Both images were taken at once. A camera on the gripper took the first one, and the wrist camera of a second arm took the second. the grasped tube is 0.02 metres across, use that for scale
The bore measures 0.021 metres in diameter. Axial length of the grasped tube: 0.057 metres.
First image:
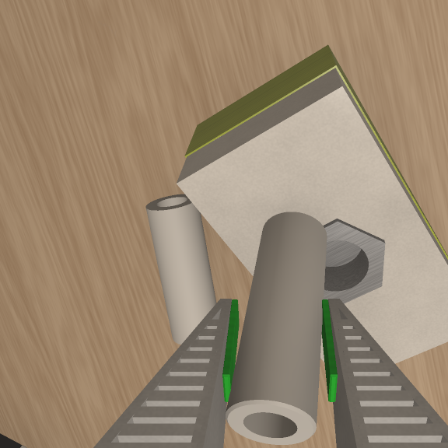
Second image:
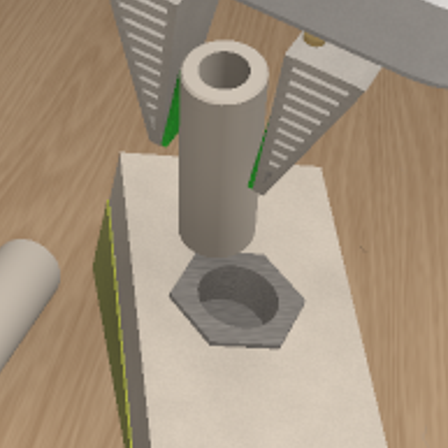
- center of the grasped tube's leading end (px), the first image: [294, 235]
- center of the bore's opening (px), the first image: [336, 266]
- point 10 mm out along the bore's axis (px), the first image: [340, 287]
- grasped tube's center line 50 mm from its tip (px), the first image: [274, 394]
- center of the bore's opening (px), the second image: [238, 296]
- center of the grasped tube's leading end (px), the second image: [216, 227]
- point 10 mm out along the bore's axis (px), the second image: [247, 269]
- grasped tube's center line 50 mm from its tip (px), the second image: [223, 91]
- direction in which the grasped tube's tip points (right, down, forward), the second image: [0.04, 0.54, 0.84]
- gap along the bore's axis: 0.38 cm
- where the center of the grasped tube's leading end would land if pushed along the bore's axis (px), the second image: [213, 237]
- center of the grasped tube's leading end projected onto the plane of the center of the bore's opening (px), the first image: [294, 228]
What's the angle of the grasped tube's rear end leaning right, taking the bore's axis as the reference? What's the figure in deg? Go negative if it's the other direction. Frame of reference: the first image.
-8.0
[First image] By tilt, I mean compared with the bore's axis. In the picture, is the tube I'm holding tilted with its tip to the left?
No
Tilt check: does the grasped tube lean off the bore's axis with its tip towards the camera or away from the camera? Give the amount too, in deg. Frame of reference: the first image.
towards, 10.4 deg
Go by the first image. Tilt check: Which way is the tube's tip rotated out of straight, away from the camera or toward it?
The tip is rotated 10.4° toward the camera.
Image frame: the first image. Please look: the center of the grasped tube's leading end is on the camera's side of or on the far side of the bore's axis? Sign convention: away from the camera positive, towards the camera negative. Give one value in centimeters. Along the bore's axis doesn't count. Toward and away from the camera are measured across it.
-1.67
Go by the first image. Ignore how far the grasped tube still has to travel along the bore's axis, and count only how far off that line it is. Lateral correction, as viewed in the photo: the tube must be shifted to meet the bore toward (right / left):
Right
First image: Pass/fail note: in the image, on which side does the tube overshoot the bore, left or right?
Left
